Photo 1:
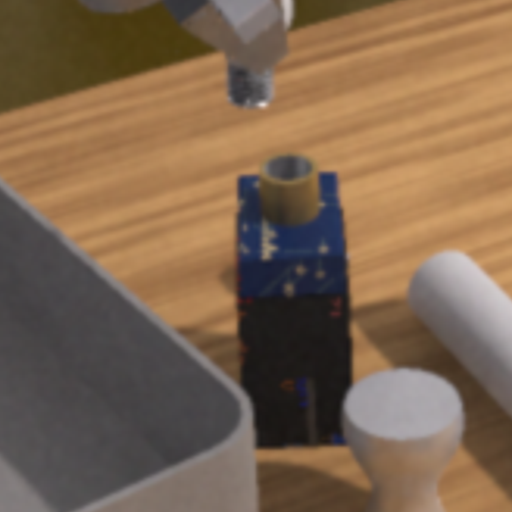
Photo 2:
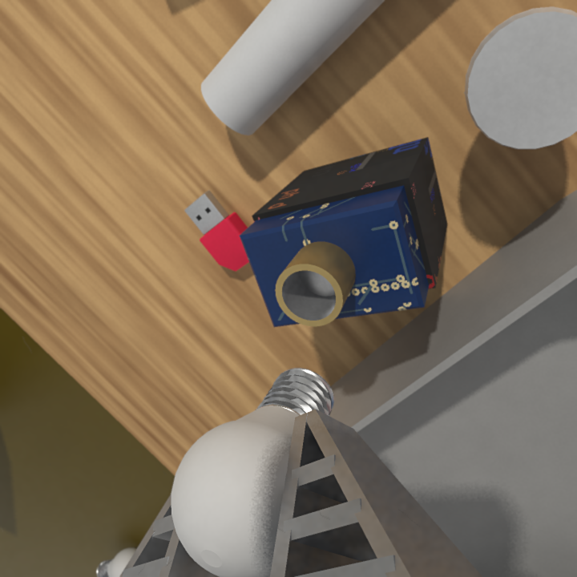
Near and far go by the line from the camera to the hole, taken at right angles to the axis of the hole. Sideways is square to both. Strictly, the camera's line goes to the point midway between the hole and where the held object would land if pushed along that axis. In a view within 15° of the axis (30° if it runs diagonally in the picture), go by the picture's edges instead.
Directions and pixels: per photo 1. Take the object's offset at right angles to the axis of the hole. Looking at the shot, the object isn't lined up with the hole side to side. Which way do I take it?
Right
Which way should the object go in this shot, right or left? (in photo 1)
It should go right.
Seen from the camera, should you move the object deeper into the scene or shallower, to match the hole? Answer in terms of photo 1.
Deeper
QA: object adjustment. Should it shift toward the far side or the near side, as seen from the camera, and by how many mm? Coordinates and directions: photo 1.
Far side, 3.8 mm
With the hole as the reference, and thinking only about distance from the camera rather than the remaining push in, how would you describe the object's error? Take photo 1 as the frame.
Closer to the camera than the target
